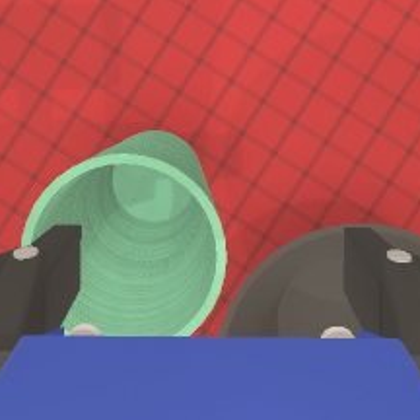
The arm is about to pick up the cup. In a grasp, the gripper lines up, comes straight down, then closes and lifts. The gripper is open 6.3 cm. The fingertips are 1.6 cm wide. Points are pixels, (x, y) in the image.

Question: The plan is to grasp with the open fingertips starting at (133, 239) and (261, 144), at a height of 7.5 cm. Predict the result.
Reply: It's held firmly, and lifts cleanly.
